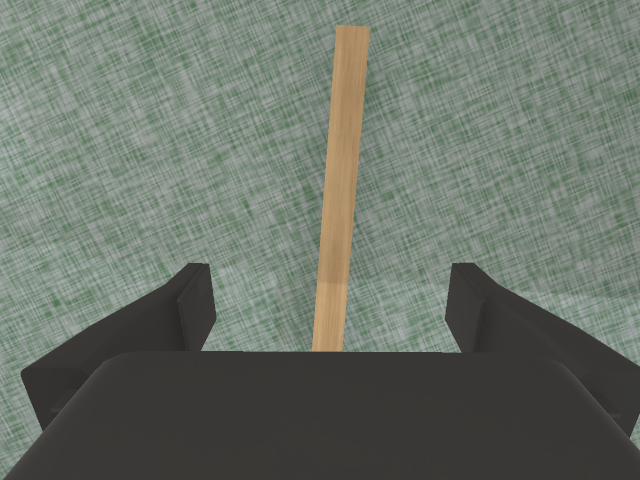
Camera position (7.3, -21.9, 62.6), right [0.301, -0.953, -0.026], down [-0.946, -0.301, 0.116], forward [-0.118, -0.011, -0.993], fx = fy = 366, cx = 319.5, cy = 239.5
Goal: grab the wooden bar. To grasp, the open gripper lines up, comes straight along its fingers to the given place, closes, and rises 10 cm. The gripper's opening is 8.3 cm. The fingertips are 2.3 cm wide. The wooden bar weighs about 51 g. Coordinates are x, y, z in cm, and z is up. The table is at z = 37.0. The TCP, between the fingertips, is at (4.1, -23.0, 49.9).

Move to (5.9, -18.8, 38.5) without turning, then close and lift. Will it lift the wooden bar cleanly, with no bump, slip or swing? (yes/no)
no

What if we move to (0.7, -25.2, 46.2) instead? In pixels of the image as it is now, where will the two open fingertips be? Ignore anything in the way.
(264, 353) and (442, 354)

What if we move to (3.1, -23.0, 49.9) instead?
(205, 318) and (437, 319)

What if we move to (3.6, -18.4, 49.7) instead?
(91, 267) and (320, 267)

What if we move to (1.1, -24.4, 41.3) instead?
(268, 309) and (408, 309)

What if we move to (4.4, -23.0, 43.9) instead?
(251, 257) and (411, 256)

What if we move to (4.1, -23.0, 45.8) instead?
(241, 269) and (419, 269)

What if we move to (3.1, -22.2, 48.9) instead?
(195, 303) and (411, 303)

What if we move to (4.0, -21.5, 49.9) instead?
(173, 282) and (406, 282)
